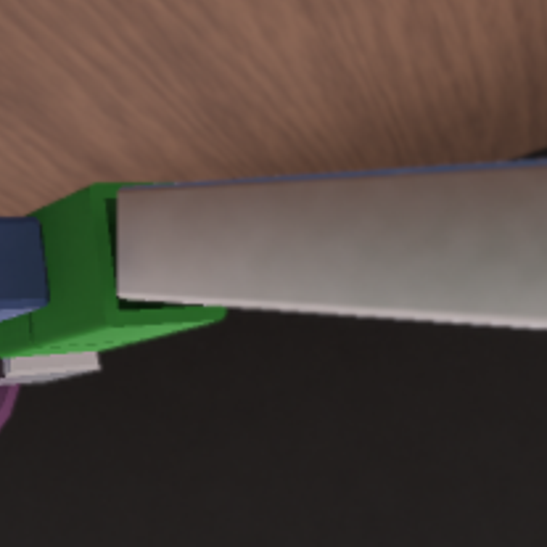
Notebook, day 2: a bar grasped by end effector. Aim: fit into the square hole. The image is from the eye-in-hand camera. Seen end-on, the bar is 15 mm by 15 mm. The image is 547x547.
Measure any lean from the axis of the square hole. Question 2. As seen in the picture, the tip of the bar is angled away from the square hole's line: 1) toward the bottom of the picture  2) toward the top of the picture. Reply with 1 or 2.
2

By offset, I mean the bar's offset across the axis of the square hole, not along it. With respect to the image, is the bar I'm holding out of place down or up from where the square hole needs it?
up

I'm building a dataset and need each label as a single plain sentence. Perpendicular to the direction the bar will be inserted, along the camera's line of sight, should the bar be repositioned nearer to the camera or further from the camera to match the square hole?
It should be repositioned further from the camera.

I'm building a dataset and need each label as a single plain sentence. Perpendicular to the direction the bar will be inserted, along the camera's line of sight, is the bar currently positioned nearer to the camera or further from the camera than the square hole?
It is positioned nearer to the camera.

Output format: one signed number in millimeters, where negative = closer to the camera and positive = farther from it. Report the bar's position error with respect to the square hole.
-3.6
